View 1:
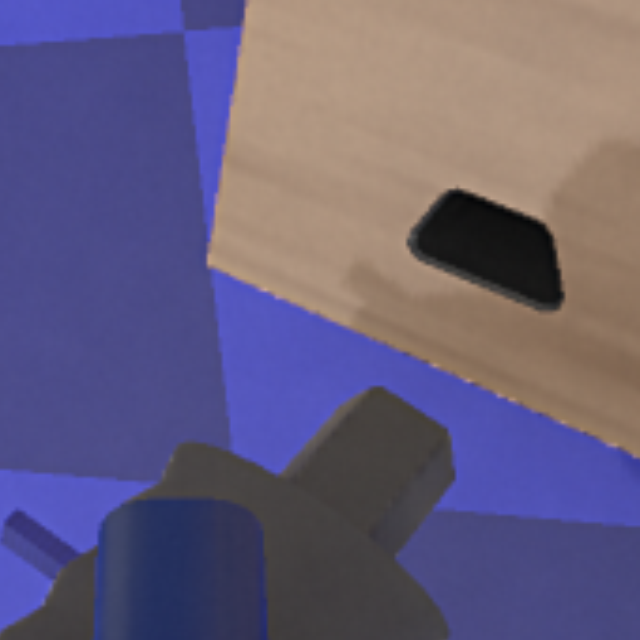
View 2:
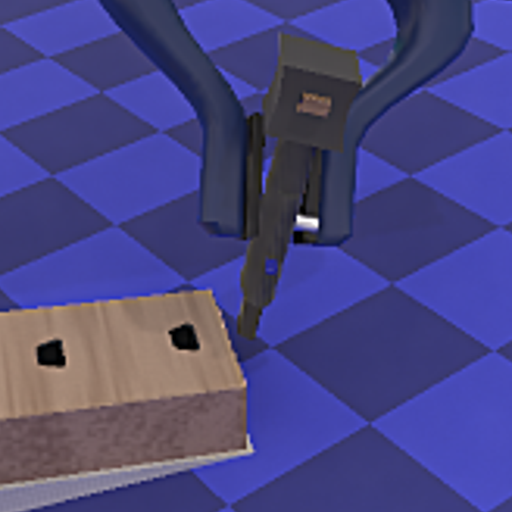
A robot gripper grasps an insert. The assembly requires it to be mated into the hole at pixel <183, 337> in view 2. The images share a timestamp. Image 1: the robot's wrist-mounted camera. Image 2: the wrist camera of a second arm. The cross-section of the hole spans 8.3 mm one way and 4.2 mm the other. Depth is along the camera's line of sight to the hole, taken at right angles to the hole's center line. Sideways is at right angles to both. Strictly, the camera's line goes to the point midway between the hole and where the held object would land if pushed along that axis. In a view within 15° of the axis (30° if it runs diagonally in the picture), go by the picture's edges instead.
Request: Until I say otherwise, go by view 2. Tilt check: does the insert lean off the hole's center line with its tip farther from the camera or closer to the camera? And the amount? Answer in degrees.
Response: 3° closer
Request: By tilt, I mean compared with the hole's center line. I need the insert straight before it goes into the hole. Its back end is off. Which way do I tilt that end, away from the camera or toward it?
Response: Toward the camera.
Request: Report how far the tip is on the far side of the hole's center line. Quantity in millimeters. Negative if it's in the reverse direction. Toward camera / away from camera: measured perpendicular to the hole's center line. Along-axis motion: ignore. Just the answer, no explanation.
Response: 0.6
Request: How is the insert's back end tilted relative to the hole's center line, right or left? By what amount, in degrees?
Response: 12° right
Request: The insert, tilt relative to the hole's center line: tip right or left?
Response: left
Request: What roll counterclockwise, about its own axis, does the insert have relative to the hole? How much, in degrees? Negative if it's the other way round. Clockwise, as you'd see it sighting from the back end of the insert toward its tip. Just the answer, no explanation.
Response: -13
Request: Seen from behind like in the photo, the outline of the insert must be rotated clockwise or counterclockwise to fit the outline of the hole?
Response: counterclockwise
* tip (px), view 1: x=406, y=424
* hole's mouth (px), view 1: x=489, y=245
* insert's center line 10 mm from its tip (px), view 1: x=308, y=541
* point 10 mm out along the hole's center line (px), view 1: x=398, y=318
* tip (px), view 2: x=245, y=329
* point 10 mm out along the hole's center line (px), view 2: x=183, y=292
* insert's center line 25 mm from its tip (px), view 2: x=277, y=211
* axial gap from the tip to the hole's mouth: 1.5 mm
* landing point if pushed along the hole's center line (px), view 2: x=245, y=335
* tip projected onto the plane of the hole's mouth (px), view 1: x=418, y=413
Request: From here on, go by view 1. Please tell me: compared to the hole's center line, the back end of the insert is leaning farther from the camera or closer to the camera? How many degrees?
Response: 11° farther
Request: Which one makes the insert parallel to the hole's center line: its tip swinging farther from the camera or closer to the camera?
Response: farther
